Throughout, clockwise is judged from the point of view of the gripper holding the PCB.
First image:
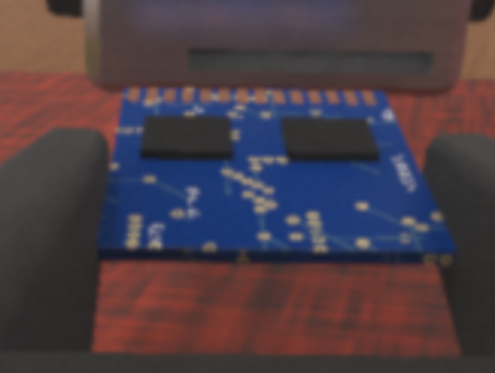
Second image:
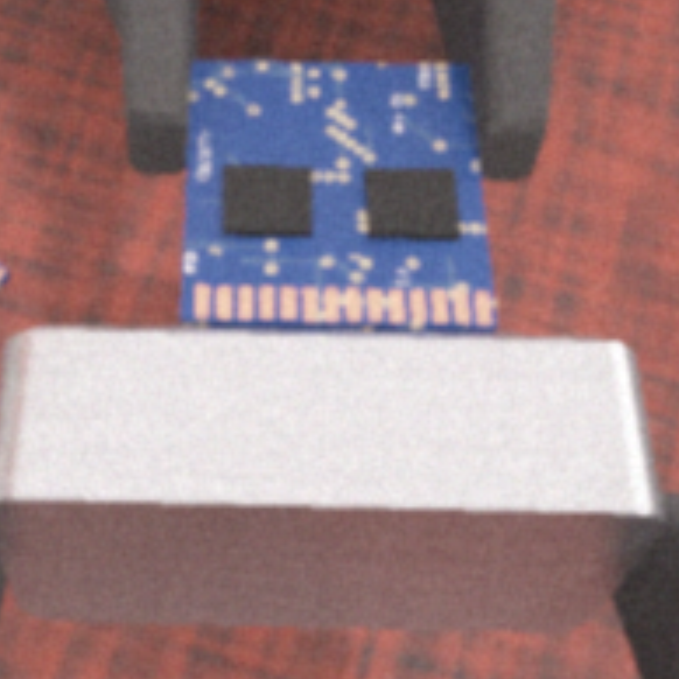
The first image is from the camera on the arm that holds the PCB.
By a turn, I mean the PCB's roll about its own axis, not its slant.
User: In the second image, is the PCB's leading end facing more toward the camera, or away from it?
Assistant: toward
